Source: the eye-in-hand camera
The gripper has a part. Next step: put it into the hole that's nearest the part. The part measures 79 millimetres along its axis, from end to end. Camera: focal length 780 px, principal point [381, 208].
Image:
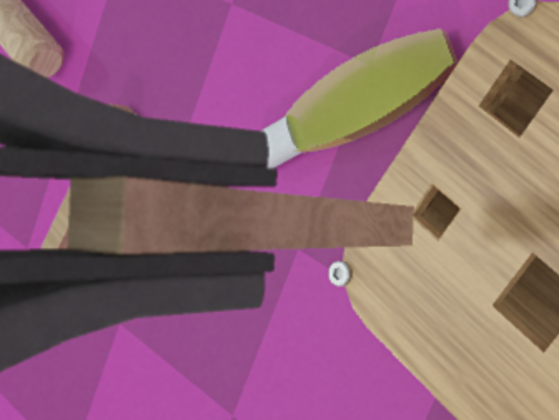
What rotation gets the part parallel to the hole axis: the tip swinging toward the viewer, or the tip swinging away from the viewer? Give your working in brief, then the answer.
If it were straight, the part would be seen about 30° from end-on
It's seen about 23° from end-on
Its rear end leans 30 - 23 = 7° toward the viewer, so its tip points away from the viewer
Answer: Toward
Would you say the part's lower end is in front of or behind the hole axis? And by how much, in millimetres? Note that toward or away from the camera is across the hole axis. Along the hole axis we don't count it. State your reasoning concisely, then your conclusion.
Tip at [395, 225], hole at [435, 212]
Gap along the axis ≈ 24.3 mm
Pushed straight in, it lands at [450, 226]
Its miss has a component of 15.6 px toward the viewer
Scale that way ≈ 4.02 px/mm
Offset = 15.6 / 4.02 = 3.9 mm
Answer: In front, 3.9 mm
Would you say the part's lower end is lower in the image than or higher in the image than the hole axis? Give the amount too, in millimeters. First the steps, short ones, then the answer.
Tip at [395, 225], hole at [435, 212]
Gap along the axis ≈ 24.3 mm
Pushed straight in, it lands at [450, 226]
Its miss has a component of 13.6 px toward the bottom of the picture
Scale that way ≈ 4.5 px/mm
Offset = 13.6 / 4.5 = 3.0 mm
Answer: Lower, 3.0 mm
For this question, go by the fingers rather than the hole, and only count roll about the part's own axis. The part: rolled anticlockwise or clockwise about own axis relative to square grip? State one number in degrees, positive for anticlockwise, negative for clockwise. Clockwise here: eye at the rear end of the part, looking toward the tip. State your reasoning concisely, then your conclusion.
Across its tip, its midline runs from [394, 245] to [396, 205]
Square in the fingers, that would run from [394, 245] to [396, 205]
So it's rolled about 0°
Answer: 0
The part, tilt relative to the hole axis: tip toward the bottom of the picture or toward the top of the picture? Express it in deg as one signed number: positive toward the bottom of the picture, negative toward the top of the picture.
+1
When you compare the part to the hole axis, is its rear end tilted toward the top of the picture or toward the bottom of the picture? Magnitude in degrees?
Up, 1°
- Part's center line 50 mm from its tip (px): [250, 220]
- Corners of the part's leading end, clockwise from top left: [378, 205], [414, 206], [413, 245], [376, 244]
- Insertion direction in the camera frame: [0.52, 0.03, 0.86]
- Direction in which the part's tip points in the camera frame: [0.41, 0.03, 0.91]
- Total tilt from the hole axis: 7°
